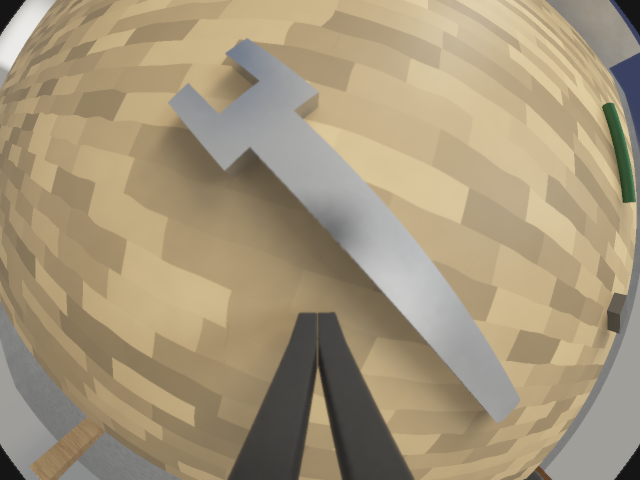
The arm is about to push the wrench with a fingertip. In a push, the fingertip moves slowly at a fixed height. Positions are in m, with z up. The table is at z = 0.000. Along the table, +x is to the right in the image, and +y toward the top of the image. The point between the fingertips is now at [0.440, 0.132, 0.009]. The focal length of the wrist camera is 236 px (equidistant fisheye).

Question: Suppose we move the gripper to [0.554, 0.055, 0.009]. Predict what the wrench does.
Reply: It slides along with almost no turn.
